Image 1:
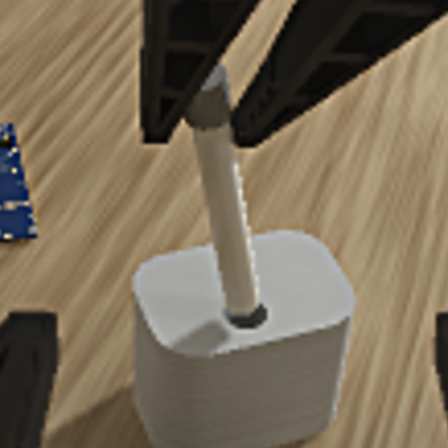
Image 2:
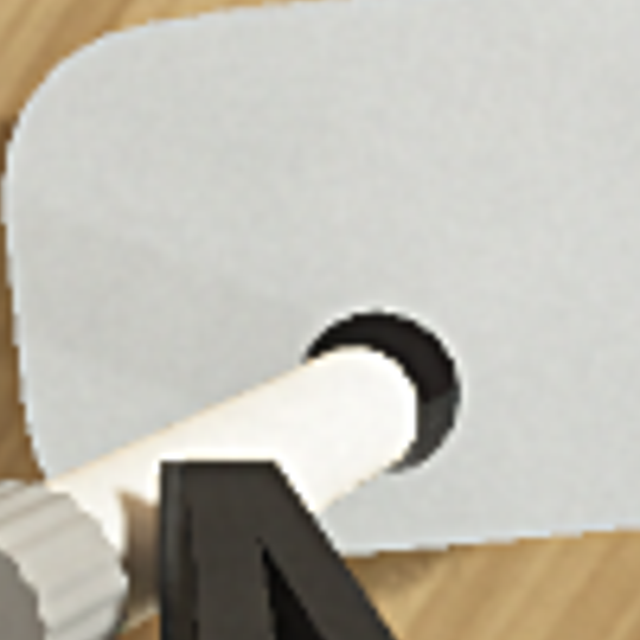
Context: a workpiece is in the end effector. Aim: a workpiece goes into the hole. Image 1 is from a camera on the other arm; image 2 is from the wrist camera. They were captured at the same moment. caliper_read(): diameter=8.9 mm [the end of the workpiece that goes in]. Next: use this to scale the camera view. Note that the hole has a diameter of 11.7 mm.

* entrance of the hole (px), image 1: (245, 313)
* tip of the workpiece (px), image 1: (243, 303)
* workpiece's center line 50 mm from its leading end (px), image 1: (216, 157)
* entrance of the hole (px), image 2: (376, 394)
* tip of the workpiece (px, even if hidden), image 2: (357, 410)
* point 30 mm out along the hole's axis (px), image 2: (341, 466)
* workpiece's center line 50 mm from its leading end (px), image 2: (108, 544)
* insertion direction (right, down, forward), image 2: [0.19, 0.05, 0.98]
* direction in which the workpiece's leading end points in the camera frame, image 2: [0.37, 0.05, 0.93]
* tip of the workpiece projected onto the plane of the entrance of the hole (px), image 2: (362, 401)
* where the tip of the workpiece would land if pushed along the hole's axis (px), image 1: (242, 315)
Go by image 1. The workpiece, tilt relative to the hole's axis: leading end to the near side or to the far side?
far side
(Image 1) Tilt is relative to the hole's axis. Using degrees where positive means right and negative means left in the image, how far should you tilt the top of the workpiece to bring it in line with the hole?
10°
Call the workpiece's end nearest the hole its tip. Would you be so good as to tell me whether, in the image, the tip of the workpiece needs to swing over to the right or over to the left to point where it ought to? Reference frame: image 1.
It needs to swing 10° over to the left.
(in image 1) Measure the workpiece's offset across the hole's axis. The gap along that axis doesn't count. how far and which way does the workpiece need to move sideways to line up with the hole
0.8 mm right
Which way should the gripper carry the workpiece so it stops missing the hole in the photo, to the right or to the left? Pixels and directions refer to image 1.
It should carry it to the right.
